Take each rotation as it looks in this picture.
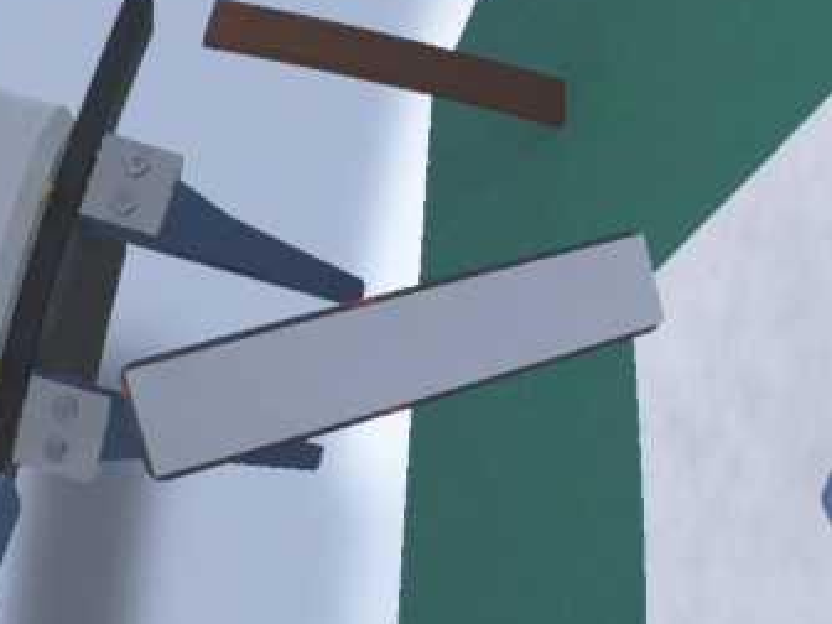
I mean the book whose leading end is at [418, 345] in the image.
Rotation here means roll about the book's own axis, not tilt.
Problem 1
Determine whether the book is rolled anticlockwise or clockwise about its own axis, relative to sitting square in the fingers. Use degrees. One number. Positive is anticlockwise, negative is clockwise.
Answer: +31

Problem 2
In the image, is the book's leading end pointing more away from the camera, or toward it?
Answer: Toward
